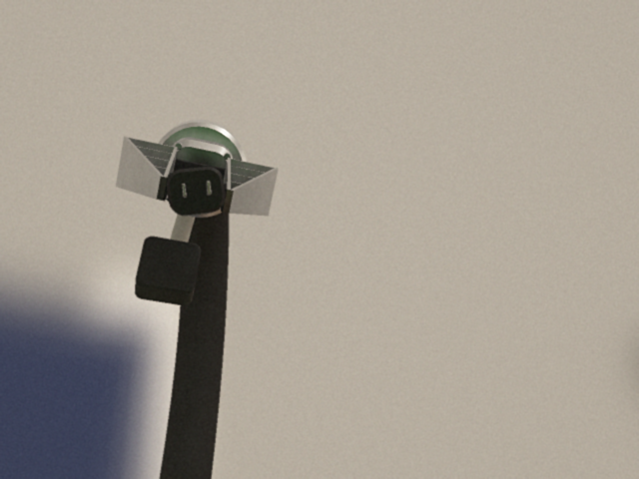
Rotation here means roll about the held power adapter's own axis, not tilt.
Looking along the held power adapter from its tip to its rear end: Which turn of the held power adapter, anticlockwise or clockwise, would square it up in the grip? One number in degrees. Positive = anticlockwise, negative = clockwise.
-18
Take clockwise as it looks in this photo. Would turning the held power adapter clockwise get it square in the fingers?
Yes
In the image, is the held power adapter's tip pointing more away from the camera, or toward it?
Toward
